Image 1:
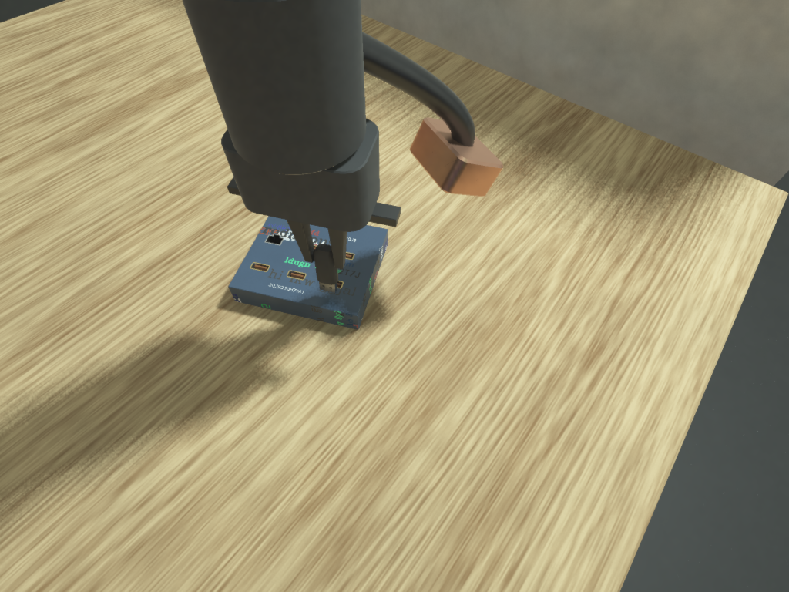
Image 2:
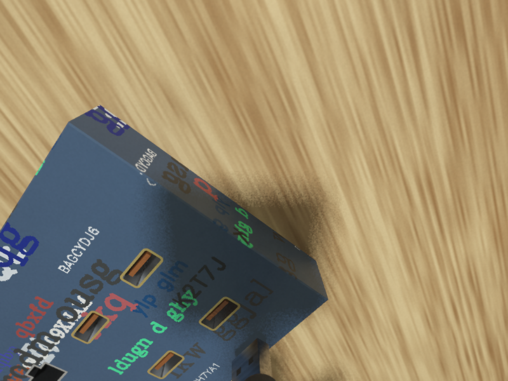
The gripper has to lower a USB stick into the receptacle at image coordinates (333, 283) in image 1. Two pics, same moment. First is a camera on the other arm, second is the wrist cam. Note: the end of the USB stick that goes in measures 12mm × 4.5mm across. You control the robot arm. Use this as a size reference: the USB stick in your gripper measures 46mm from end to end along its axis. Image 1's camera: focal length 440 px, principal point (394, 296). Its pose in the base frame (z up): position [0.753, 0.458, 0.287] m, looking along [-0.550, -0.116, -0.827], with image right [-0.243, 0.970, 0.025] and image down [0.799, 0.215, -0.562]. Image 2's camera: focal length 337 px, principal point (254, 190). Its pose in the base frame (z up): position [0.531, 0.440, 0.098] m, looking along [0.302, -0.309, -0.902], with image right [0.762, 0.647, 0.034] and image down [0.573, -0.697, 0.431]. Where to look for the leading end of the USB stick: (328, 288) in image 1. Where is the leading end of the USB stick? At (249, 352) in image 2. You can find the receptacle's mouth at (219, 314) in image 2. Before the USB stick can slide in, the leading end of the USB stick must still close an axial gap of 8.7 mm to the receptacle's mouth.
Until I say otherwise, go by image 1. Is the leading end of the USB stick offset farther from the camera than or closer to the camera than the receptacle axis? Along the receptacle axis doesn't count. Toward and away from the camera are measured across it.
closer
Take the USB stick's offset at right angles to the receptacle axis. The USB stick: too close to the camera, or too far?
Too close
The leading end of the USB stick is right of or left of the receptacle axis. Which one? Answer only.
left
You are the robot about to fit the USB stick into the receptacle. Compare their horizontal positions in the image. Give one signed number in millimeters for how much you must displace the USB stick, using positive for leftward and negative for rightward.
-4.2 mm
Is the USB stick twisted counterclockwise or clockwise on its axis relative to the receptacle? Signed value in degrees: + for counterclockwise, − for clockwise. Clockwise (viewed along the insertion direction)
0
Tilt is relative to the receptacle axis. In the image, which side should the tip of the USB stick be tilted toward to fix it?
Right
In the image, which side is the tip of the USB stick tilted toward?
Left
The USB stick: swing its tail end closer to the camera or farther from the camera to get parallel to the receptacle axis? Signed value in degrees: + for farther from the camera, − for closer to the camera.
1
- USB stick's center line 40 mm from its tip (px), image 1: (324, 253)
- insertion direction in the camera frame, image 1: [-0.03, 0.56, 0.83]
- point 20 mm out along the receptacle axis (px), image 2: (214, 373)
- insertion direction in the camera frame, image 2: [-0.03, -0.43, 0.90]
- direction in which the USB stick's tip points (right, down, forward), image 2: [-0.06, -0.40, 0.91]
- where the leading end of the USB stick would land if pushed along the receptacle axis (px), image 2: (249, 328)
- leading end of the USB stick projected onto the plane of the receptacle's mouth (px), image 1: (329, 295)
